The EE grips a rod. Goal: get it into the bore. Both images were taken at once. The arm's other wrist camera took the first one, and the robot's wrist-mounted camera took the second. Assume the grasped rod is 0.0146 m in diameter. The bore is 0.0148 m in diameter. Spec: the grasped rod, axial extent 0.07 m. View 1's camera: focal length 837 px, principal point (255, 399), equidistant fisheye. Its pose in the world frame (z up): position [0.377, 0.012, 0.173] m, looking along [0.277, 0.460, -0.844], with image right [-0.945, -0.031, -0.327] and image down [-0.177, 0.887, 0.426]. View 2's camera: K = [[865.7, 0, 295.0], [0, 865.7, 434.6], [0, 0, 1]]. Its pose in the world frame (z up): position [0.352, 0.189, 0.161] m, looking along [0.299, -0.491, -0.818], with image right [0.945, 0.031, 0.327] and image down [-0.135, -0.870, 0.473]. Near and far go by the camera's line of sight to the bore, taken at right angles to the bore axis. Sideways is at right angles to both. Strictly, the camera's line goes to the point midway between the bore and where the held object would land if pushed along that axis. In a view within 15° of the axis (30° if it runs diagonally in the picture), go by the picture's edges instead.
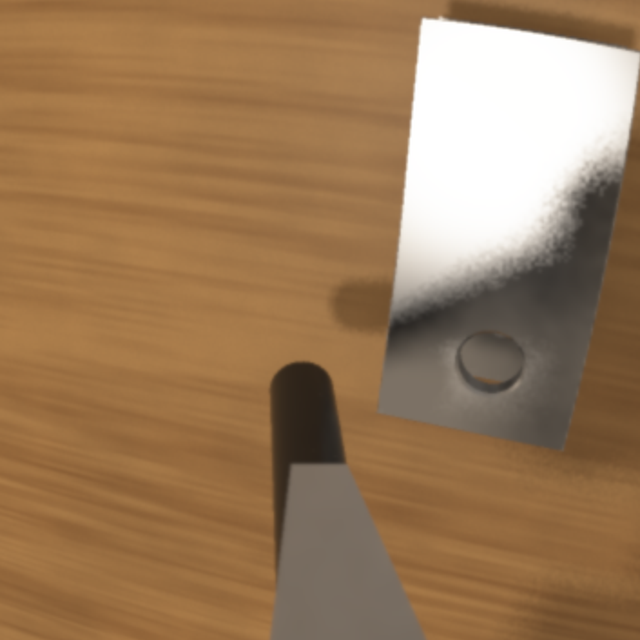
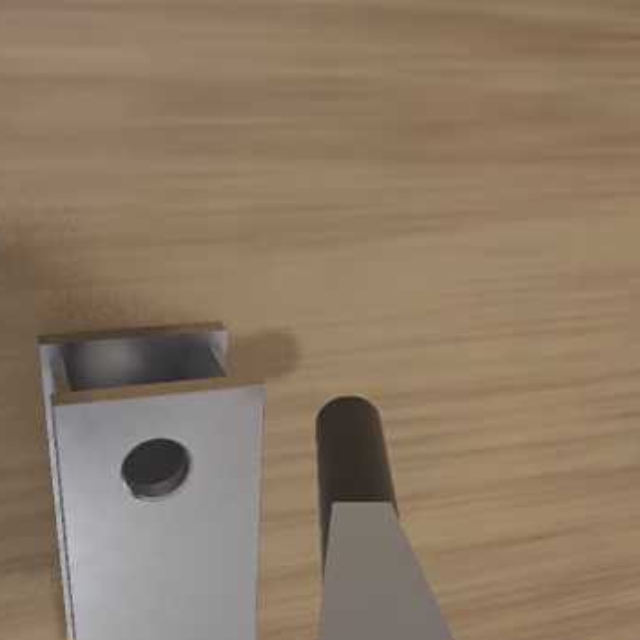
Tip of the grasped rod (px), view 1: (301, 390)
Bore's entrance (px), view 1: (490, 364)
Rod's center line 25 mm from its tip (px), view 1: (307, 448)
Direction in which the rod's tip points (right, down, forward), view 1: [0.00, -0.48, 0.88]
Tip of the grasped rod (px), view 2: (348, 425)
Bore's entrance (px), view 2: (157, 470)
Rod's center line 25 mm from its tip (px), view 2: (355, 485)
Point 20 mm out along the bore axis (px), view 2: (176, 521)
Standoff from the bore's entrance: 9.3 mm
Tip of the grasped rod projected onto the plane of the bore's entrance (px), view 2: (333, 406)
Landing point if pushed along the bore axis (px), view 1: (312, 373)

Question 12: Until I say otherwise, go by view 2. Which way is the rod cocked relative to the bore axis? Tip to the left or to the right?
Right

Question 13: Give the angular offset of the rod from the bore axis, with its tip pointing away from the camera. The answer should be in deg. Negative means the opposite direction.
10

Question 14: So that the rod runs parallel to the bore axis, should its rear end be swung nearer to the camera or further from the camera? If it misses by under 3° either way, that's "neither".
Further

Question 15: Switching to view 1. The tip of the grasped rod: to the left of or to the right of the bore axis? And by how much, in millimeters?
Left, 36.6 mm
